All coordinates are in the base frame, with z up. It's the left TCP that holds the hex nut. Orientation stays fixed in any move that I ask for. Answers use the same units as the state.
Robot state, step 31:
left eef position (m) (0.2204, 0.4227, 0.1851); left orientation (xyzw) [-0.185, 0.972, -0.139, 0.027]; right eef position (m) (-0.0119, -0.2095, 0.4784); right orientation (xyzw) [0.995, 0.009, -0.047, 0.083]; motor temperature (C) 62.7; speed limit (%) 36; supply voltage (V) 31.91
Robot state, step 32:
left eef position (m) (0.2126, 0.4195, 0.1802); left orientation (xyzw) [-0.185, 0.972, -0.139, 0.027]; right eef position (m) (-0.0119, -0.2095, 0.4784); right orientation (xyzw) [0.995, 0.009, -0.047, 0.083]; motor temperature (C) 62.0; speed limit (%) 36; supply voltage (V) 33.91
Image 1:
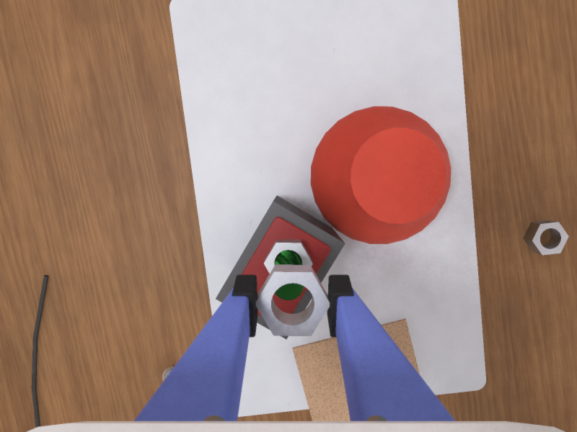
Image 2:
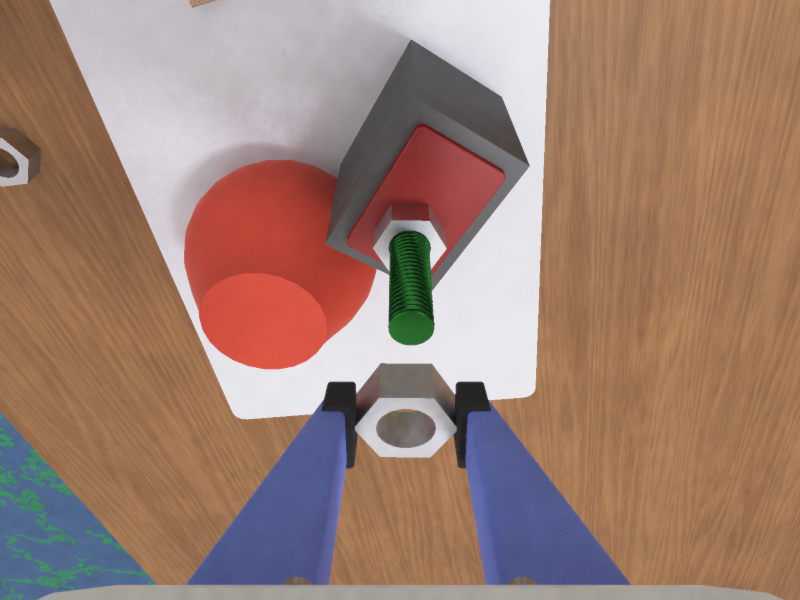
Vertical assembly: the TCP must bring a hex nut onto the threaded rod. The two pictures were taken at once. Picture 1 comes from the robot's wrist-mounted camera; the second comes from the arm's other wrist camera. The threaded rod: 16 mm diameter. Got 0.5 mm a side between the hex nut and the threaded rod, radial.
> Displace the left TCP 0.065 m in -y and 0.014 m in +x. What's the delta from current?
(0.0140, -0.0650, 0.0000)
